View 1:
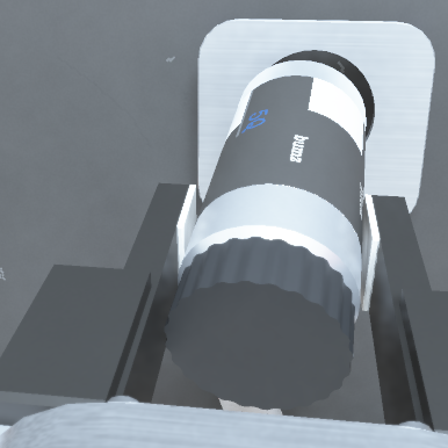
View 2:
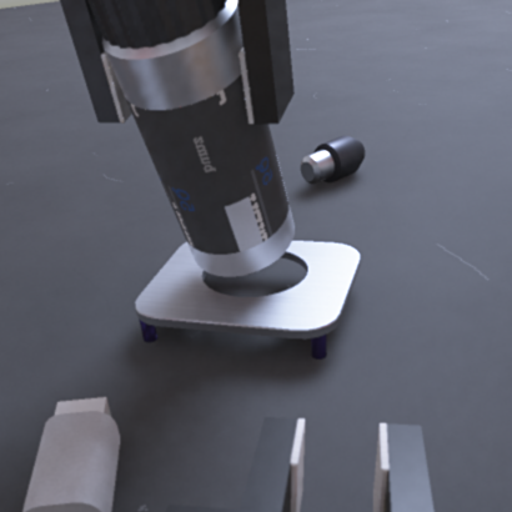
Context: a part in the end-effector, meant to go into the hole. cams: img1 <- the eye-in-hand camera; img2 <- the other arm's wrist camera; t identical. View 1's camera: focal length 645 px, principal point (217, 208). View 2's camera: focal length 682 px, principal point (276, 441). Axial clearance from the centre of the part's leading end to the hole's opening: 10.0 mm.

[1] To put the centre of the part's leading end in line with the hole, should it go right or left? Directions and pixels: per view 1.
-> right

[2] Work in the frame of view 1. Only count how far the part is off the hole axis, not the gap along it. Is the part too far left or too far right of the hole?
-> left

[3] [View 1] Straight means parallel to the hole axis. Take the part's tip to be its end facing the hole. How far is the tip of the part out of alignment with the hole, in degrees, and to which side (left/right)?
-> 6 degrees, right

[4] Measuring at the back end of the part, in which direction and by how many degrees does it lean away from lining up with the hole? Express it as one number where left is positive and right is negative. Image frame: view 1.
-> +6°

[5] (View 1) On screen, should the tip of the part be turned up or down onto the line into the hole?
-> down

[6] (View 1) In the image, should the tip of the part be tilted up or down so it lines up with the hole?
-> down

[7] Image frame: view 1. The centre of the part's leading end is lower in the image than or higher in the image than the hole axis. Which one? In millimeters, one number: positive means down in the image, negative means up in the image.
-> -1.1

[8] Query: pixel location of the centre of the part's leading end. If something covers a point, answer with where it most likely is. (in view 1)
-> (301, 116)

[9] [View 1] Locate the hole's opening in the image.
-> (311, 113)

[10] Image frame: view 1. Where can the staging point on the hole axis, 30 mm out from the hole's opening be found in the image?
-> (316, 136)

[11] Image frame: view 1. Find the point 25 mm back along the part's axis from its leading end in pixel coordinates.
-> (292, 162)

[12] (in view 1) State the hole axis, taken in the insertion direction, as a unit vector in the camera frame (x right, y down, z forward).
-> [0.09, -0.33, 0.94]

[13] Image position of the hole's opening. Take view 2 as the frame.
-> (255, 271)

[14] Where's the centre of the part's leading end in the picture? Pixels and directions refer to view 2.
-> (244, 243)

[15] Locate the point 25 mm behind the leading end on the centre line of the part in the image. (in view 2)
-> (224, 182)

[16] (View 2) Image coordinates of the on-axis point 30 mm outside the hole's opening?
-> (248, 187)

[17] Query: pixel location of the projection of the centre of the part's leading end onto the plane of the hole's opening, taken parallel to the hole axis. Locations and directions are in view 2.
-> (246, 269)

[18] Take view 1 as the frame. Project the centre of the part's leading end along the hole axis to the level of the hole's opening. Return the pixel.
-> (300, 110)

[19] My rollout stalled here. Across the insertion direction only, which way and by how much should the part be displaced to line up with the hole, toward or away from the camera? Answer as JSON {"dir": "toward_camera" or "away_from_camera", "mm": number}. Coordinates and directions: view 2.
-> {"dir": "toward_camera", "mm": 2.1}

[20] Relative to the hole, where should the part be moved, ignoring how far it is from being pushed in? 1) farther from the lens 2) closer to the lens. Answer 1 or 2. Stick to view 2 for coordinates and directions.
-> 2

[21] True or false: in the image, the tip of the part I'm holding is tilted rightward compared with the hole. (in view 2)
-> True

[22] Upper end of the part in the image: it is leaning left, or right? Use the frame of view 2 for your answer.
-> left
